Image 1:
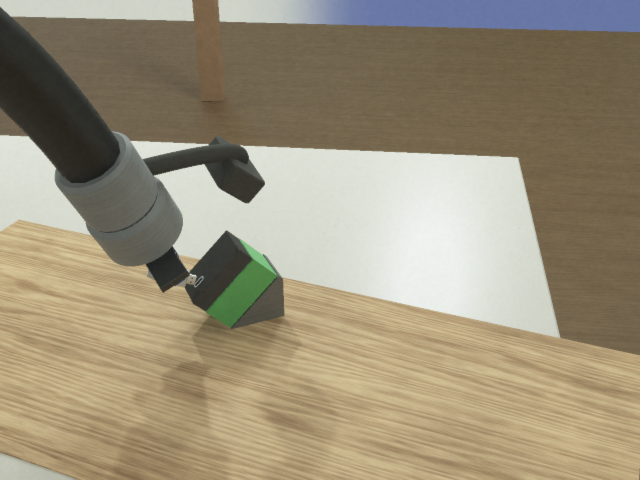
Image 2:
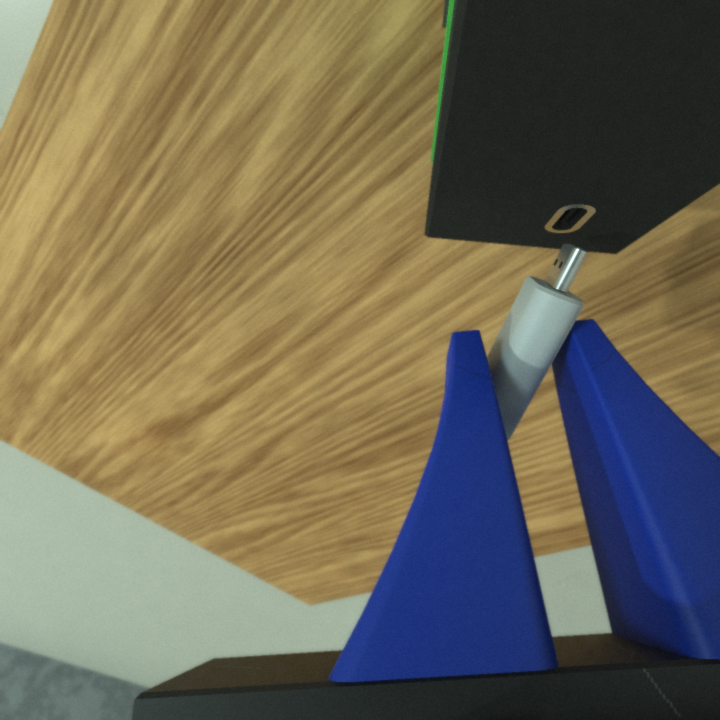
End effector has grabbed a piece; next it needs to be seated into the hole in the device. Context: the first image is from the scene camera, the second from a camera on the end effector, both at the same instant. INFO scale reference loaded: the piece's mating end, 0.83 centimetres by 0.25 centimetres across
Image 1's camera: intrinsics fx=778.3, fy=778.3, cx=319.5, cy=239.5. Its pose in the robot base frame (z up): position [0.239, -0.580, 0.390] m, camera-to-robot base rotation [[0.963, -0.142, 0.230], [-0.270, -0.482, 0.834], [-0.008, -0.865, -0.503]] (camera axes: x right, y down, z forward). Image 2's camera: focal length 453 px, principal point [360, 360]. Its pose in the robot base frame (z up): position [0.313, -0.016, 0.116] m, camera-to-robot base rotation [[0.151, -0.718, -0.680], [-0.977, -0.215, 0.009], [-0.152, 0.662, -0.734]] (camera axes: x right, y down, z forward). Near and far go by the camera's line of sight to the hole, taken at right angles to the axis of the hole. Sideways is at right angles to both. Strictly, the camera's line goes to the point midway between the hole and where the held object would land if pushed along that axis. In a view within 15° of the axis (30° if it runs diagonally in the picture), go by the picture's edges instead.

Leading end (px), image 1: [195, 280]
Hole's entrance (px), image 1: [198, 281]
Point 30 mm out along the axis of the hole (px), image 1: [171, 264]
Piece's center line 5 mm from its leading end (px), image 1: [189, 279]
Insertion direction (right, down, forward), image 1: [0.63, 0.49, 0.60]
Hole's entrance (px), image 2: [568, 219]
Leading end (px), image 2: [576, 246]
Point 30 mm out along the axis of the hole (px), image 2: [551, 408]
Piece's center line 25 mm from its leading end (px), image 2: [505, 381]
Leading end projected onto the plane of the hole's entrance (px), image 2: [578, 221]
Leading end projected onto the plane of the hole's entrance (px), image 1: [199, 283]
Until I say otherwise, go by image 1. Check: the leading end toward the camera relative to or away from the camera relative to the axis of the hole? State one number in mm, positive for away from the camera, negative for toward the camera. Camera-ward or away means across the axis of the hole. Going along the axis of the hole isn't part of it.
-1.4
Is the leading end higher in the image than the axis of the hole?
No
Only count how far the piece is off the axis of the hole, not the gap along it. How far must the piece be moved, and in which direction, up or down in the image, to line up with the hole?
0.8 mm up
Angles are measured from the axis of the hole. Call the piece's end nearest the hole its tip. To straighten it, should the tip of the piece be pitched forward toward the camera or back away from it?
The tip should be pitched back away from the camera.
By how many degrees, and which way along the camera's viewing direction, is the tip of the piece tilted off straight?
22° toward the camera
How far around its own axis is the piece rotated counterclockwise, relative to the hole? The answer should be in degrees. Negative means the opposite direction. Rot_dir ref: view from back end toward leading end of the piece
0
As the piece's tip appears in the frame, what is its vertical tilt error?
Tip tilted up
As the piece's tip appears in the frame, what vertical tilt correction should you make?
Tip tilted down
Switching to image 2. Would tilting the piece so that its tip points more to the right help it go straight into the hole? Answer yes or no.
no
